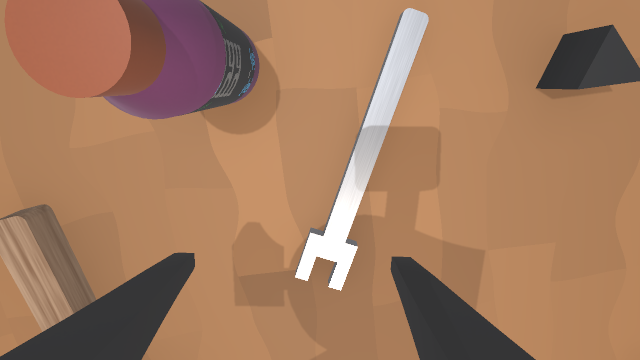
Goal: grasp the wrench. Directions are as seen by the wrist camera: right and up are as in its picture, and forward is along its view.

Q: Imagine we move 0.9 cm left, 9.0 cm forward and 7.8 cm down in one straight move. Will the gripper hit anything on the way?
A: No.

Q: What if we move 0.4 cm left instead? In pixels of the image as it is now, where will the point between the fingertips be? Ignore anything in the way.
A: (281, 261)

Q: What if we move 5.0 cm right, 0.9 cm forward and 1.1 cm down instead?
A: (415, 281)

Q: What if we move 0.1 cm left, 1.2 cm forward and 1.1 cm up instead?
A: (292, 229)

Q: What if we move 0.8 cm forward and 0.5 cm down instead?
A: (294, 268)
